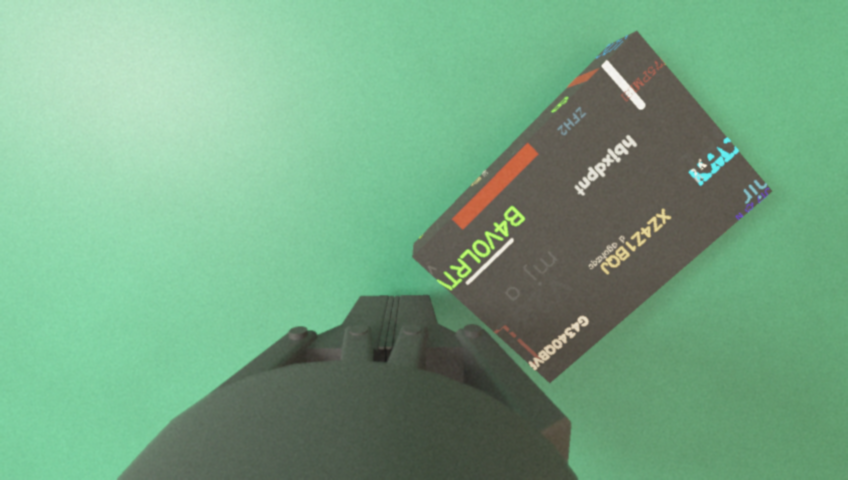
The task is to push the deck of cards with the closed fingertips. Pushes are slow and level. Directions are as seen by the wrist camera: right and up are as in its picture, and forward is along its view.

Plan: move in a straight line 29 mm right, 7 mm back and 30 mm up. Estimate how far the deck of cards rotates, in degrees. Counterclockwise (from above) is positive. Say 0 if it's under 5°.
-17

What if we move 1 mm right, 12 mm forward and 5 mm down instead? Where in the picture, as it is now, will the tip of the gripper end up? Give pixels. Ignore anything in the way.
[400, 332]

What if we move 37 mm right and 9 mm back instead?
[512, 332]
